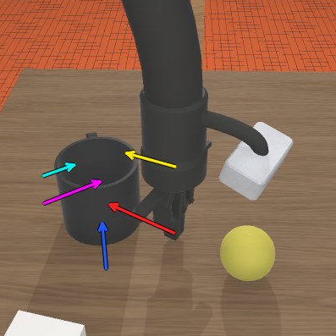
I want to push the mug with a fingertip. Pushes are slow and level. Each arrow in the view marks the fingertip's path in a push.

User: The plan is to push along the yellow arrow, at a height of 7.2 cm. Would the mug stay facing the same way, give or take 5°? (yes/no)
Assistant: no
